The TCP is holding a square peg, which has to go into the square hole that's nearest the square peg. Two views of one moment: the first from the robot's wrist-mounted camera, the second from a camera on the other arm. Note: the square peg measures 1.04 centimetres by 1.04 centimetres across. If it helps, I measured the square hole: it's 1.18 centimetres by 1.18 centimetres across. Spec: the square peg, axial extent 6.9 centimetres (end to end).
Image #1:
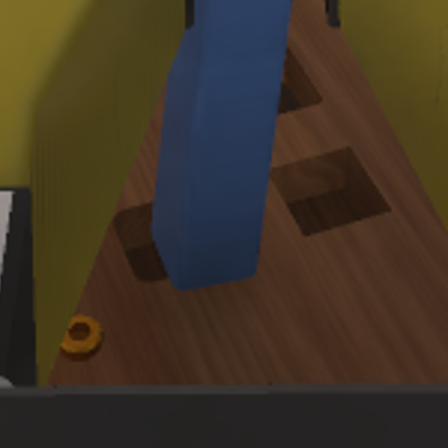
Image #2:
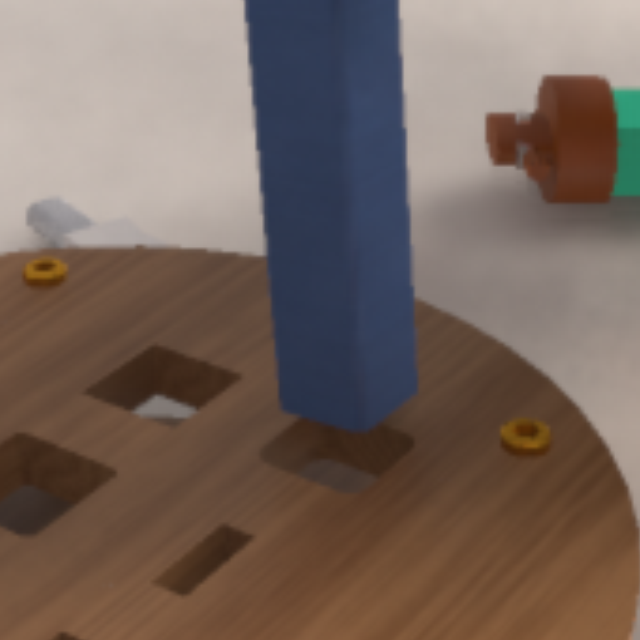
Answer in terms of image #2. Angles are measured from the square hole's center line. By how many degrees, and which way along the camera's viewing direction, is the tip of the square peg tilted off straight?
3° toward the camera
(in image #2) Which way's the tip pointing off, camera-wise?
Toward the camera.
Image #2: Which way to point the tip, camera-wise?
Away from the camera.
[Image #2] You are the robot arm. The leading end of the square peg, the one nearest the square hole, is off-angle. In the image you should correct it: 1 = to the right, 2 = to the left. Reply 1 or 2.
2
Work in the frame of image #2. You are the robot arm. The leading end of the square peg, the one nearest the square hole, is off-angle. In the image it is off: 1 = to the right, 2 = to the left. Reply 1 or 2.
1
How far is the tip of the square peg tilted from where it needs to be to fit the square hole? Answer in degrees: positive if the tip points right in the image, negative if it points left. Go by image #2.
+4°
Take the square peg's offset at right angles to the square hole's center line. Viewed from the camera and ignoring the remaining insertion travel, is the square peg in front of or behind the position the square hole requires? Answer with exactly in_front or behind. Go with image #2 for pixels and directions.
behind
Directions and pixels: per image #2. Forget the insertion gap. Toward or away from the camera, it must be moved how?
Toward the camera
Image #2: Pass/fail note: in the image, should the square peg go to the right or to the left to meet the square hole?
To the left
